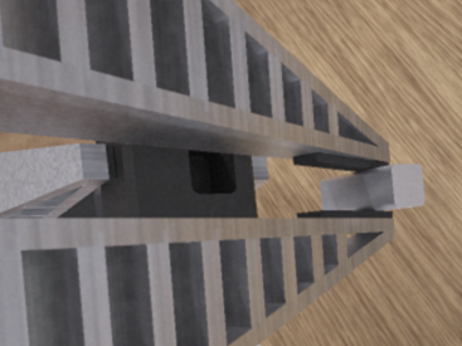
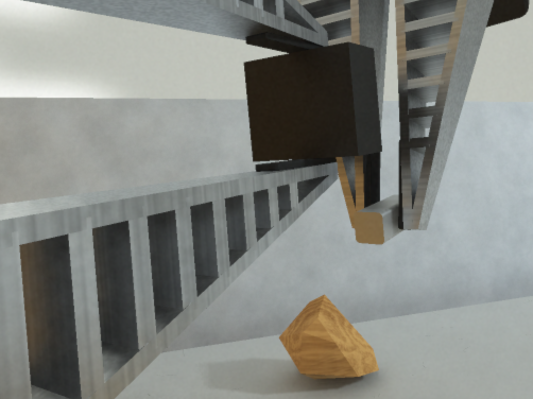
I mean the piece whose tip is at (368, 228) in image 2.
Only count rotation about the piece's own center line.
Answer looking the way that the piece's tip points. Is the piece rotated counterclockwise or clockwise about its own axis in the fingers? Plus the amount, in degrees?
2° counterclockwise
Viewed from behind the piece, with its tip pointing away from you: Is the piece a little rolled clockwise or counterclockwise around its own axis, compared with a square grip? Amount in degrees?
2° counterclockwise
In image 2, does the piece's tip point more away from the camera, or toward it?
toward
